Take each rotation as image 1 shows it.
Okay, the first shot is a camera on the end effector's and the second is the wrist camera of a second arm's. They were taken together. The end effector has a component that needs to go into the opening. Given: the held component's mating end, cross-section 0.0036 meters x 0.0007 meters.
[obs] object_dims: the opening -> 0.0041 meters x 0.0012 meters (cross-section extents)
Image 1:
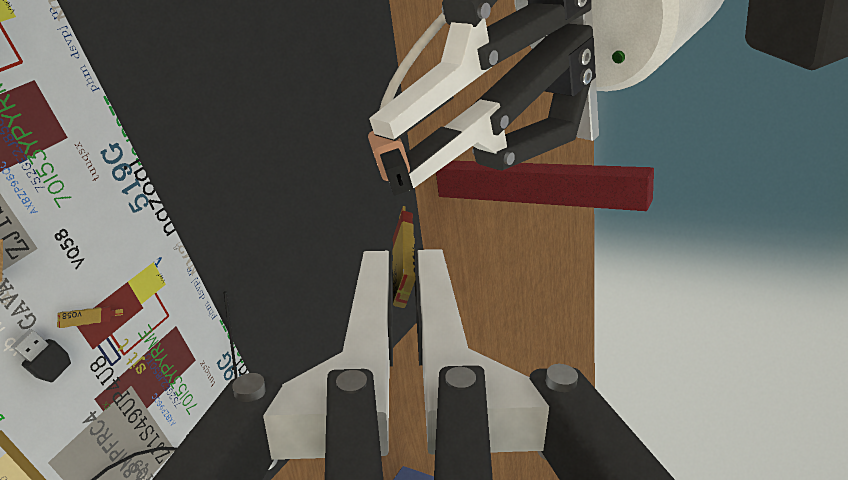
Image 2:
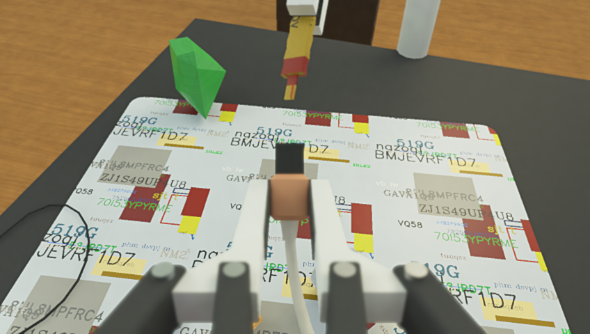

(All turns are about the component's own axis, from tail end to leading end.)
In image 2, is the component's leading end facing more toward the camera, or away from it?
toward

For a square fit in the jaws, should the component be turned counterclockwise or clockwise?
counterclockwise
